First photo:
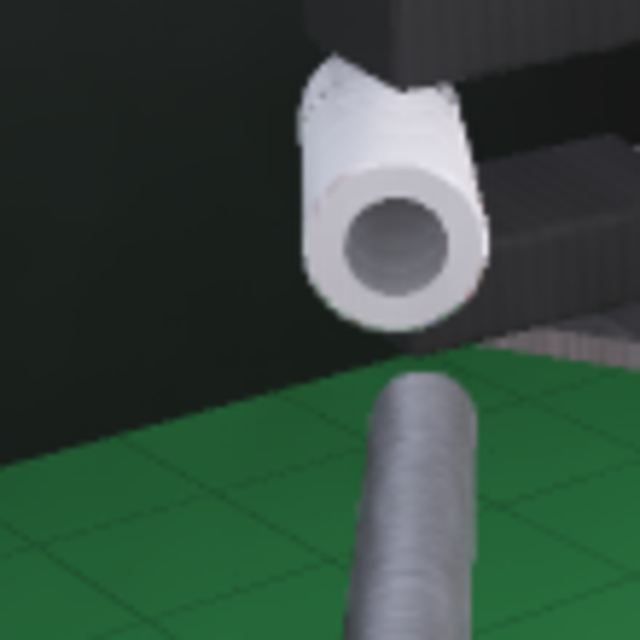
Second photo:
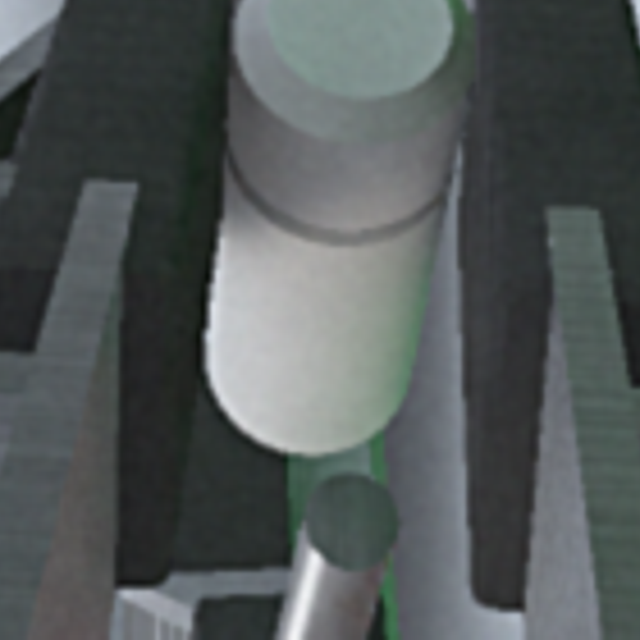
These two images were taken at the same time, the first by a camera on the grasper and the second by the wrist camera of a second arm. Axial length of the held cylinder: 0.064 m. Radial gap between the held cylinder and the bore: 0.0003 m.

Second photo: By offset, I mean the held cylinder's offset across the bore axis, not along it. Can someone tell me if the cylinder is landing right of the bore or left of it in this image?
It's landing right of it.

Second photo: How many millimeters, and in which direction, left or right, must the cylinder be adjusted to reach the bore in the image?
3.9 mm, left

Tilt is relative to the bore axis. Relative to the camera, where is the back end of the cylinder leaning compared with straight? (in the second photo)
Away from the camera

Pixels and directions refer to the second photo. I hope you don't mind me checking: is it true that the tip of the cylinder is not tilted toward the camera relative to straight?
No
